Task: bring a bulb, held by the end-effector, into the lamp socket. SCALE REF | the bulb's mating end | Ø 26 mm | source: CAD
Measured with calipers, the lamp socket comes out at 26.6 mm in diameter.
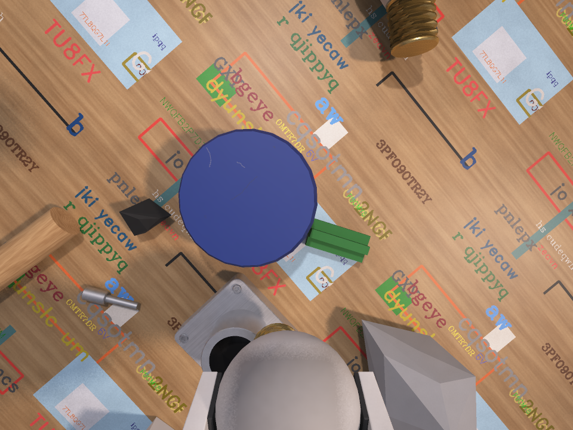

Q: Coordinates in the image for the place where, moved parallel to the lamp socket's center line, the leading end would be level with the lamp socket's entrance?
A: (277, 345)

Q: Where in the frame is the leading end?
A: (277, 346)

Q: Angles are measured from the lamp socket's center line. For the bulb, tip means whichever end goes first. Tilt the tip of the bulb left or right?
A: Right

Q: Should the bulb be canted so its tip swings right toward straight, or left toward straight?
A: Right

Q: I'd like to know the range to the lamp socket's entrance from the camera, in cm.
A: 20.0 cm

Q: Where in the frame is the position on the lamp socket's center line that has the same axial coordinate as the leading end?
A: (234, 362)

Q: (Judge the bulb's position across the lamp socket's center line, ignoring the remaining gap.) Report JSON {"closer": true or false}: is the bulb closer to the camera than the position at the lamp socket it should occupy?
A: {"closer": true}

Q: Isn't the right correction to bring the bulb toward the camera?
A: No

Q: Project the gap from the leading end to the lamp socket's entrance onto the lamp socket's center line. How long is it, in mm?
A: 2.2 mm

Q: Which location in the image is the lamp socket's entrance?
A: (234, 360)

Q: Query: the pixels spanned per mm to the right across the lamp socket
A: 1.9

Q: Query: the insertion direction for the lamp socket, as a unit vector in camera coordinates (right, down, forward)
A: [-0.03, -0.06, 1.00]

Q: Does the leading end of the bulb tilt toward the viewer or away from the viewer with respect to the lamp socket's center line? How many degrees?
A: away, 5°

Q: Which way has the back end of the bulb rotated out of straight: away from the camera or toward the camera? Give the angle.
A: Toward the camera, 5°

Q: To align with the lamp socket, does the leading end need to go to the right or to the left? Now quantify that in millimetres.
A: left, 20.9 mm

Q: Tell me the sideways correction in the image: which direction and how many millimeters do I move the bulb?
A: Left, 20.9 mm

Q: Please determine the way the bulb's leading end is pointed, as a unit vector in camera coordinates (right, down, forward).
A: [-0.09, 0.01, 1.00]

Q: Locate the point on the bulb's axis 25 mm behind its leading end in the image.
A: (280, 367)
